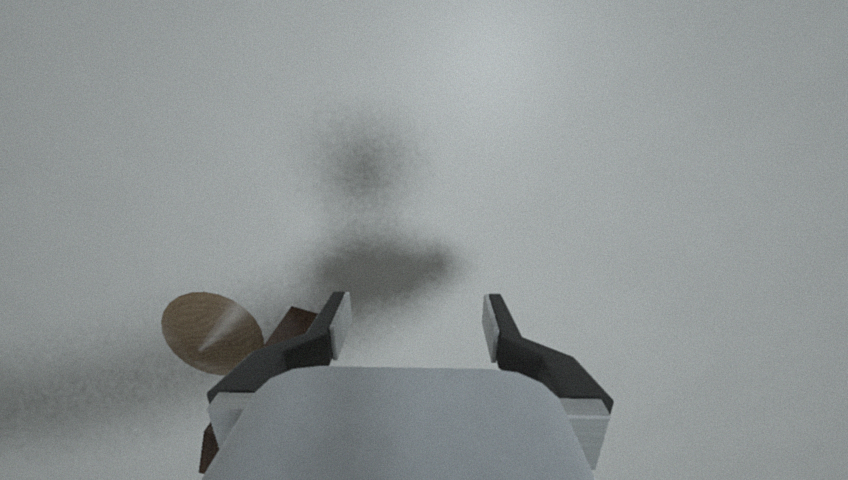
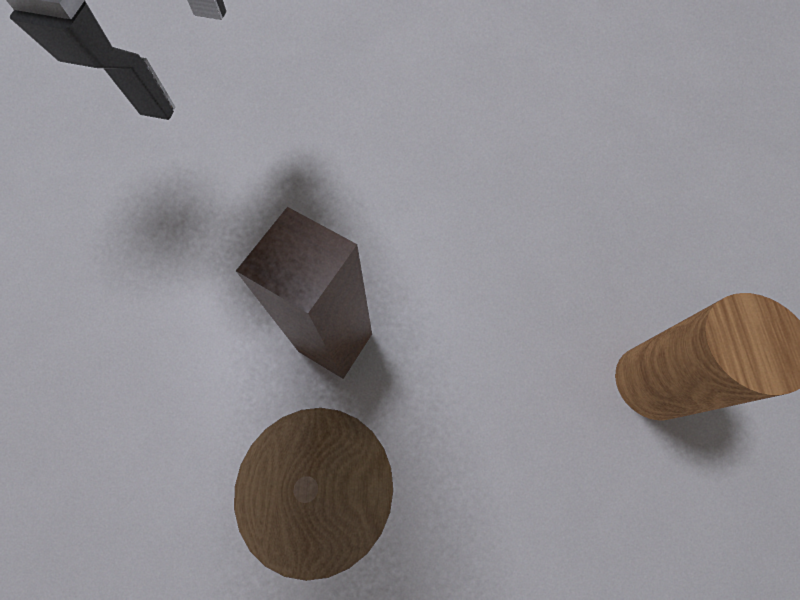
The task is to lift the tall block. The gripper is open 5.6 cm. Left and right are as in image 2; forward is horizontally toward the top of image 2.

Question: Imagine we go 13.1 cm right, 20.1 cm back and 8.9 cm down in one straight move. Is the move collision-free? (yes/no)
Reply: no
